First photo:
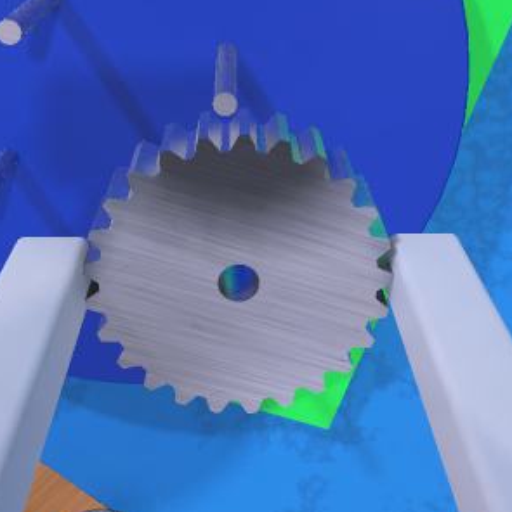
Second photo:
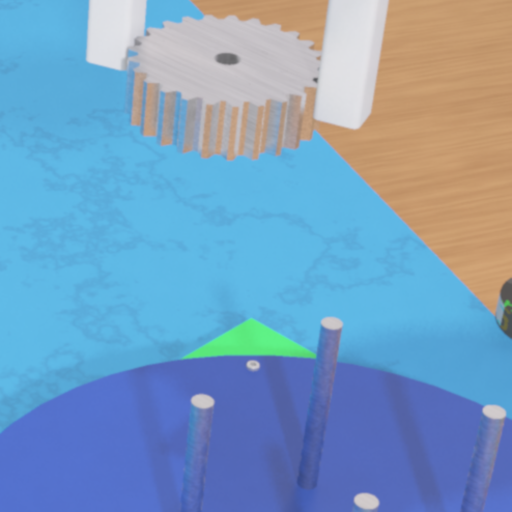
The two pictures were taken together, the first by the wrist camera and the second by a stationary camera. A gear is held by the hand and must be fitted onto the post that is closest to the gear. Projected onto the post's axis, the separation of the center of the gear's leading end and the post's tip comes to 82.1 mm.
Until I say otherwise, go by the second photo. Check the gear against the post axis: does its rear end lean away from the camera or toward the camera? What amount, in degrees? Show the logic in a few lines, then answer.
If it were straight, the gear would be seen about 62° from end-on
It's seen about 62° from end-on
Its rear end leans 62 - 62 = 0°
Answer: 0°

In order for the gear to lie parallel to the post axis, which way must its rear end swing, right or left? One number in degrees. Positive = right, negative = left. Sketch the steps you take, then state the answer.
Leading end at x=222, y=111
10 mm back along its center line: x=226, y=71
If it were straight, that would be at x=226, y=71
The difference has a component of 0.0 px left
At about 4.48 px/mm, that's 0.0 / 4.48 = 0.0 mm
Its rear end leans asin(0.0 / 10) = 0° that way
Answer: 0

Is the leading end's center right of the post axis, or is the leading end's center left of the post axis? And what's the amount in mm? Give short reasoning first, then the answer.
Leading end at x=222, y=111, post at x=202, y=401
Gap along the axis ≈ 82.1 mm
Pushed straight on, it lands at x=192, y=397
Its miss has a component of 10.7 px left
Scale that way ≈ 3.96 px/mm
Offset = 10.7 / 3.96 = 2.7 mm
Answer: left, 2.7 mm

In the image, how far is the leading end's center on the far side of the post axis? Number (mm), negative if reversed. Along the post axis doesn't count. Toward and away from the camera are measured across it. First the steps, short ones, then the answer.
The second photo: leading end at x=222, y=111, post at x=202, y=401
The first photo: leading end at x=238, y=245, post at x=225, y=104
Let g be the gap along the axis, d the offset away from the second photo's camera, and s the offset to the right in the second photo
s ≈ -2.7 mm
In the second photo it looks 66.2 mm out along the axis: 0.8 g + 0.6 d = 66.2
In the first photo it looks 21.9 mm out along the axis: 0.27 g + 0.89 d + 0.36 s = 21.9
Solving: g = 82.2 mm, d = 0.8 mm
Answer: +0.8
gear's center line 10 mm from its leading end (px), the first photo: x=238, y=273
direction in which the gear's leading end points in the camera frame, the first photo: [-0.03, -0.39, 0.92]
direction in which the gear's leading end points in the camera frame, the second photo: [-0.01, 0.80, 0.60]
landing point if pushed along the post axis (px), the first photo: x=237, y=104

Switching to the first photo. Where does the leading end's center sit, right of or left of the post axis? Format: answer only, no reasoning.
right

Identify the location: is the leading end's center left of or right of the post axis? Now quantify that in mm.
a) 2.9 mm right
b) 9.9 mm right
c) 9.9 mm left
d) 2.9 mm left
a
